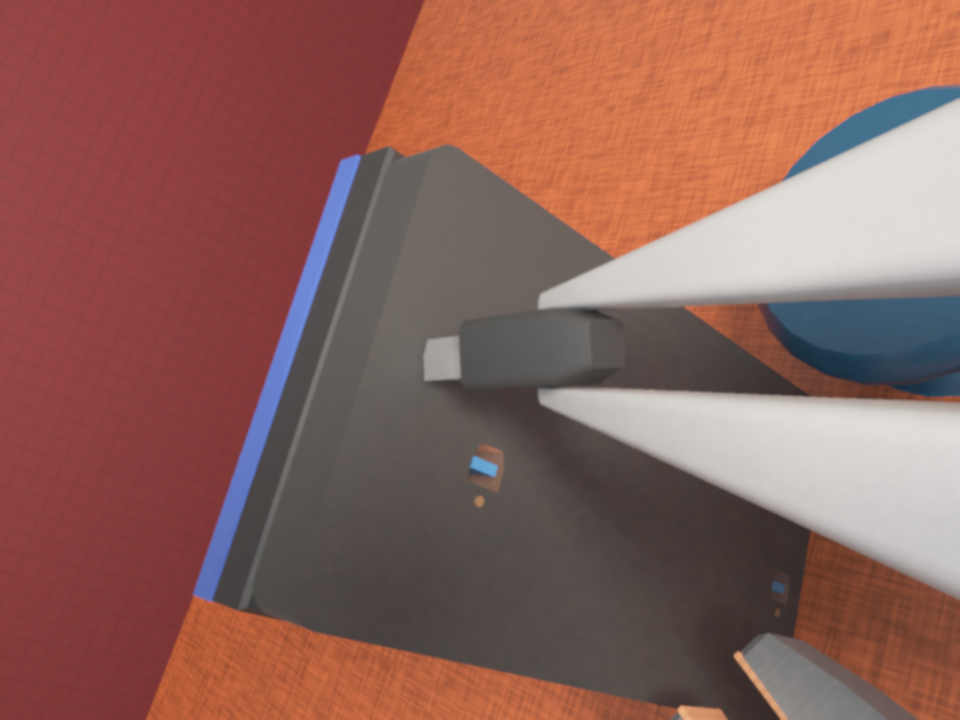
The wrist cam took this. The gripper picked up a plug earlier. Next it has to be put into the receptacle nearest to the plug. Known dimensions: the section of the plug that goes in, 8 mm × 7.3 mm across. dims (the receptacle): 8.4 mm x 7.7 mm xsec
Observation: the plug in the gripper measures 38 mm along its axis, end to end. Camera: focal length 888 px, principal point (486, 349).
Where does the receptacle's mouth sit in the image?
(487, 466)
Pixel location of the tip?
(439, 360)
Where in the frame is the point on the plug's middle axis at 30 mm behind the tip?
(568, 347)
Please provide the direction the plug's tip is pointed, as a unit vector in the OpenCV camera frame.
[-0.71, 0.07, 0.70]
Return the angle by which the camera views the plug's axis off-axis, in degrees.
43 degrees
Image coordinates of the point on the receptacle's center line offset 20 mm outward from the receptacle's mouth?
(565, 474)
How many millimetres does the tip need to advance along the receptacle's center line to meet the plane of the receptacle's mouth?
0.5 mm
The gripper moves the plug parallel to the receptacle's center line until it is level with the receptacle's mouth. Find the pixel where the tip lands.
(438, 360)
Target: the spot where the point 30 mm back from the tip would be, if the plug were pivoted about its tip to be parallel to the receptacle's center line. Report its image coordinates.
(561, 355)
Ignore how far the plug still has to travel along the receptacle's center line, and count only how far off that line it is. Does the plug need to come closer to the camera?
No.
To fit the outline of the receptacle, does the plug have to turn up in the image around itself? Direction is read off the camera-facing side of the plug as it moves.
Yes
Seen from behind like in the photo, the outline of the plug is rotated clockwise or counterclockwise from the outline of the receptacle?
counterclockwise
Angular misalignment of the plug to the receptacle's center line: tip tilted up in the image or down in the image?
Down
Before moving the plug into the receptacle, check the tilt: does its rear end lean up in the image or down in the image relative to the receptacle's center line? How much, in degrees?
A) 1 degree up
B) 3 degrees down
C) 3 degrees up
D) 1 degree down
C
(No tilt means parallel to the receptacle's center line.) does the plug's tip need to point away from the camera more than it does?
yes
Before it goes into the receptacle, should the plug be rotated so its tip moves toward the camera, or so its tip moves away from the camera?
It should be rotated so its tip moves away from the camera.
